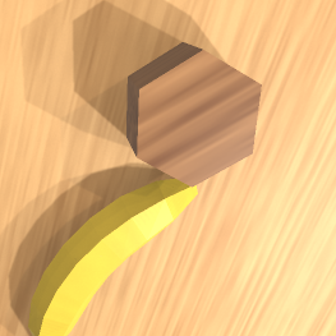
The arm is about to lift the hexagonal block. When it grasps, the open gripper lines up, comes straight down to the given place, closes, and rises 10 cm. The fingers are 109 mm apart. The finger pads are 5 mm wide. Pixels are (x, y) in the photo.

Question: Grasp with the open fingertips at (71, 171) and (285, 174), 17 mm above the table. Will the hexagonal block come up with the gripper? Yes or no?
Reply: No
